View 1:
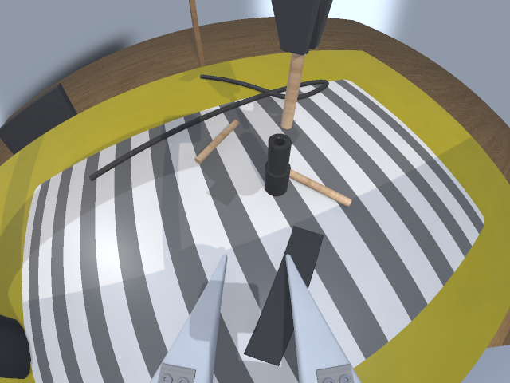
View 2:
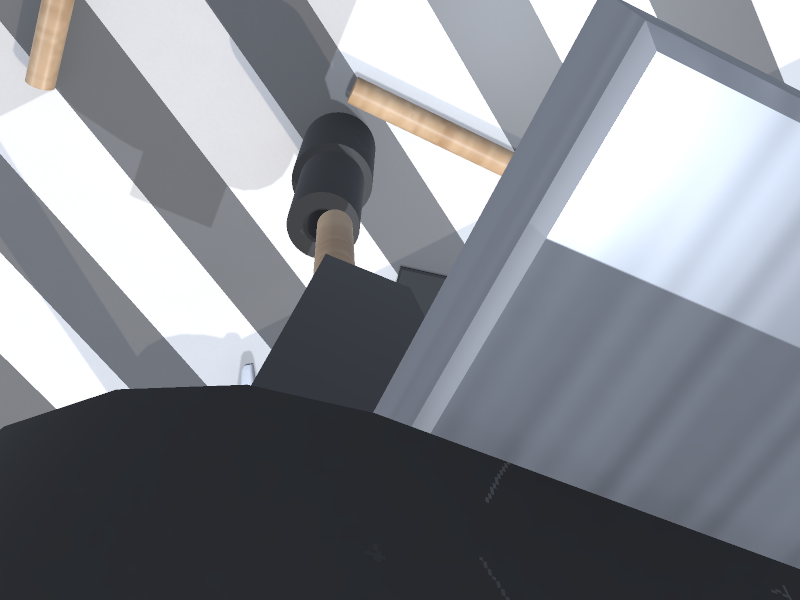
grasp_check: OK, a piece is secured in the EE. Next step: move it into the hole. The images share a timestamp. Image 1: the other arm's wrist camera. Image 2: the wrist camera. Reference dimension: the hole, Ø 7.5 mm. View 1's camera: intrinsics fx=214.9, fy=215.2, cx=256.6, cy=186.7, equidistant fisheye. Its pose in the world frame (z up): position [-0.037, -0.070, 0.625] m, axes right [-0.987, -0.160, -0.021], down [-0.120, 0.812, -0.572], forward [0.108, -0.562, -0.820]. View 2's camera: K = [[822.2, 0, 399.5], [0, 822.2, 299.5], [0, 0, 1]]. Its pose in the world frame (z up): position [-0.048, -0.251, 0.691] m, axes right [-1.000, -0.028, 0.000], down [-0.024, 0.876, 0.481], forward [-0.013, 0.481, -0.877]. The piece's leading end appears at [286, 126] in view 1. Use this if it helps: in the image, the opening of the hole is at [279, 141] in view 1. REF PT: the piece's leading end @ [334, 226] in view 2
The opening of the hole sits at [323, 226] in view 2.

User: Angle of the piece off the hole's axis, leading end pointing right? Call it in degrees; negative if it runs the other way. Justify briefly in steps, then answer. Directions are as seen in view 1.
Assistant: Leading end at [286, 126]
30 mm back along its center line: [293, 84]
If it were straight, that would be at [289, 86]
The difference has a component of 3.6 px right
At about 1.74 px/mm, that's 3.6 / 1.74 = 2.1 mm
Its rear end leans asin(2.1 / 30) = 4° that way, so its leading end points left
=> -4
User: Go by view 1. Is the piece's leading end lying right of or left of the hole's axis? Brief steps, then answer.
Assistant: Leading end at [286, 126], hole at [279, 141]
Gap along the axis ≈ 10.2 mm
Pushed straight in, it lands at [285, 137]
Its miss has a component of 5.0 px right
Scale that way ≈ 1.46 px/mm
Offset = 5.0 / 1.46 = 3.4 mm
=> Right
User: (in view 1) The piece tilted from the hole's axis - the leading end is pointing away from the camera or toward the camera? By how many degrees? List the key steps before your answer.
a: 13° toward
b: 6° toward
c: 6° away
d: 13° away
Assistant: Leading end at [286, 126]
30 mm back along its center line: [293, 84]
If it were straight, that would be at [289, 86]
The difference has a component of 2.6 px away from the camera
At about 0.78 px/mm, that's 2.6 / 0.78 = 3.3 mm
Its rear end leans asin(3.3 / 30) = 6° that way, so its leading end points toward the camera
=> b
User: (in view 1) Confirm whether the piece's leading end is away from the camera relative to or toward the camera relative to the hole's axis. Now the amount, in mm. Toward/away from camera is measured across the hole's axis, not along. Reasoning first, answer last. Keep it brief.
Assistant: View 1: leading end at [286, 126], hole at [279, 141]
View 2: leading end at [334, 226], hole at [323, 226]
Let g be the gap along the axis, d the offset away from view 1's camera, and s the offset to the right in view 1
s ≈ 3.4 mm
In view 1 it looks 10.5 mm out along the axis: 0.73 g + 0.68 d - 0.01 s = 10.5
In view 2 it looks -0.4 mm out along the axis: 0.41 g - 0.89 d - 0.2 s = -0.4
Solving: g = 10.3 mm, d = 4.4 mm
=> Away, 4.4 mm
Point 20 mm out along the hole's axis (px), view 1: [281, 117]
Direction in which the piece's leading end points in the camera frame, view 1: [-0.06, 0.65, 0.76]
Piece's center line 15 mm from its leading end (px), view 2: [334, 250]
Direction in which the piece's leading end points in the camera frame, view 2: [-0.07, -0.38, 0.92]
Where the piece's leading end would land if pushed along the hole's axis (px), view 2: [338, 207]
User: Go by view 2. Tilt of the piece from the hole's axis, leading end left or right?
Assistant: Left
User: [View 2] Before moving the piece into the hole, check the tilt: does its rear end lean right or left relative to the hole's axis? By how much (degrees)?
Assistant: Right, 3°
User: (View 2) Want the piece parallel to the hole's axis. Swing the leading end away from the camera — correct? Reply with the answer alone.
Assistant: No
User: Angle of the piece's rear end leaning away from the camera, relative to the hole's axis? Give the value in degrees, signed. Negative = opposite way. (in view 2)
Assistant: -7
